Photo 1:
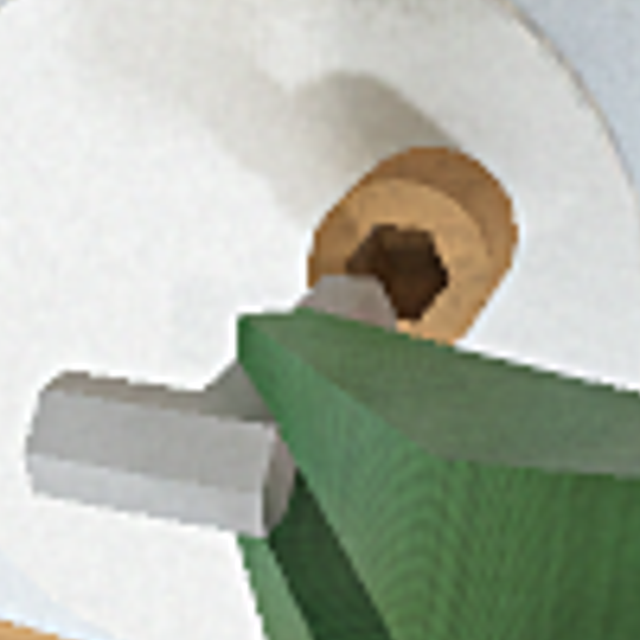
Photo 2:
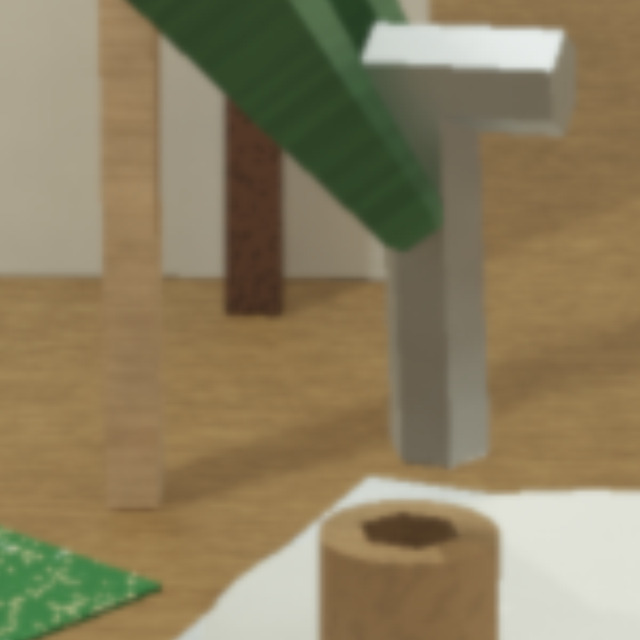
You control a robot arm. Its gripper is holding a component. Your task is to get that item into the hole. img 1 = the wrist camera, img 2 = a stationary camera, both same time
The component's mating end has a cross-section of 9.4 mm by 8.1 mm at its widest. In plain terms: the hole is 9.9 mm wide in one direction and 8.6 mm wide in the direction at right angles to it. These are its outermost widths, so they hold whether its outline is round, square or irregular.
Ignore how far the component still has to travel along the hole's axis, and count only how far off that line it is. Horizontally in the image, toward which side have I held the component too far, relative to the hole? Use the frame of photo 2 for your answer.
The right.

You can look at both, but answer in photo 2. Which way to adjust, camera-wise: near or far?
Near.

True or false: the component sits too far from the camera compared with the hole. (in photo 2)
True

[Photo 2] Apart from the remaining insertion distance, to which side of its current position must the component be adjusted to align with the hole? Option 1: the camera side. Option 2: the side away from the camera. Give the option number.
1

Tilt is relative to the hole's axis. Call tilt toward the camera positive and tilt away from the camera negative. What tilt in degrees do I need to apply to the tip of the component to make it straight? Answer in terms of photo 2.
+2°

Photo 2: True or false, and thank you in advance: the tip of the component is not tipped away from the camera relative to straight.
False

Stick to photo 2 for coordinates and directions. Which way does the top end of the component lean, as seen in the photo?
Left
